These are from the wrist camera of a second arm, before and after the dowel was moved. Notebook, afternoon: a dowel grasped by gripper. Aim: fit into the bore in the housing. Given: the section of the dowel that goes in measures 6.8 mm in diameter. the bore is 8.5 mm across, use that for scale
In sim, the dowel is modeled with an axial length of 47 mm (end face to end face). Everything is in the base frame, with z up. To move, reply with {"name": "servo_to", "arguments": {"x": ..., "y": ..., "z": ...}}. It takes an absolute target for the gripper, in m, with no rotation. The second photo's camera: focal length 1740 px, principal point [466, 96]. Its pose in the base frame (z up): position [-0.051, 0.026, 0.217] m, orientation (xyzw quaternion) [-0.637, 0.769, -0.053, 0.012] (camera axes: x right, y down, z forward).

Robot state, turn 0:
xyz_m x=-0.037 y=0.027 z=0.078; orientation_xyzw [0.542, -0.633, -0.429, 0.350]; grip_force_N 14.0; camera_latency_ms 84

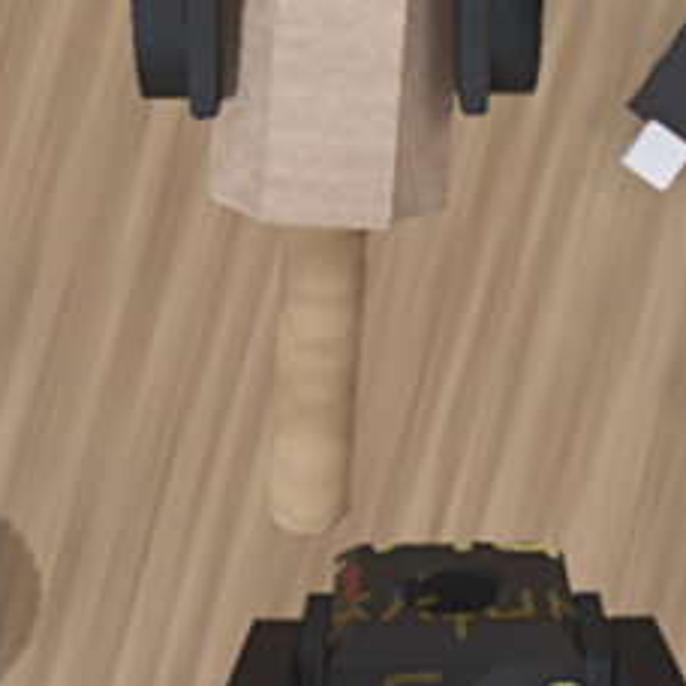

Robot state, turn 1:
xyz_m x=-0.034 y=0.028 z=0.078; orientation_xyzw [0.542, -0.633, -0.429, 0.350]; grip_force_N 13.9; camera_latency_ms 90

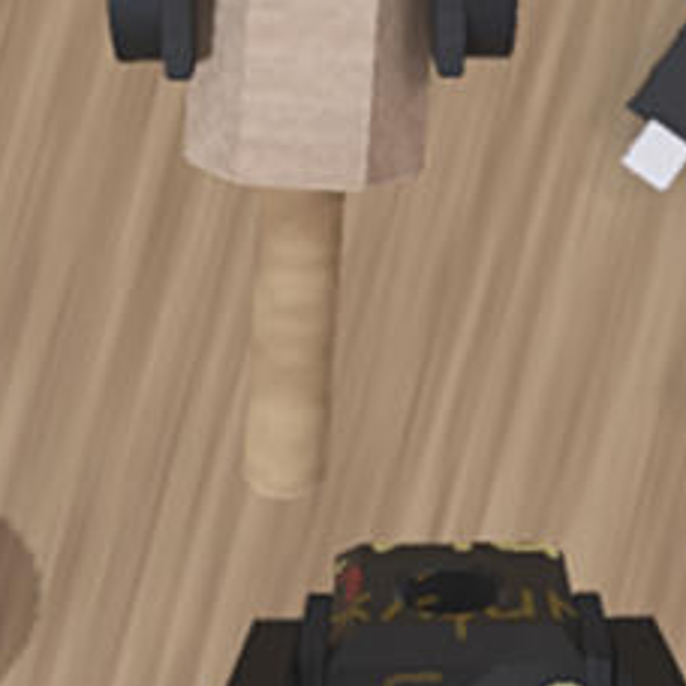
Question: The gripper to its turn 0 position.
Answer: {"name": "servo_to", "arguments": {"x": -0.037, "y": 0.027, "z": 0.078}}

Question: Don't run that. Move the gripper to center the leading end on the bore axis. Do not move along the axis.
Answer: {"name": "servo_to", "arguments": {"x": -0.036, "y": 0.015, "z": 0.078}}

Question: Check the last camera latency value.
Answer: 90 ms

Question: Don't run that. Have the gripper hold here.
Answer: {"name": "servo_to", "arguments": {"x": -0.034, "y": 0.028, "z": 0.078}}
